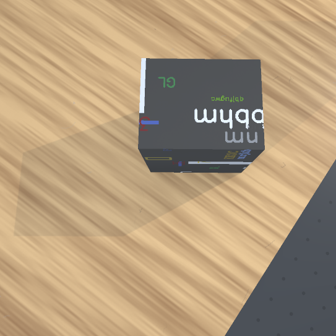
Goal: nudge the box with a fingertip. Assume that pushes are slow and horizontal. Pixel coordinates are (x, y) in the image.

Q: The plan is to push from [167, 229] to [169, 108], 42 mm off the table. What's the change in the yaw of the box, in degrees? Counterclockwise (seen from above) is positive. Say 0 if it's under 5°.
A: -43

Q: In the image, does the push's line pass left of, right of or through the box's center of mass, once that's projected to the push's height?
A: Left of it

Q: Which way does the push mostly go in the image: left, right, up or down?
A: up
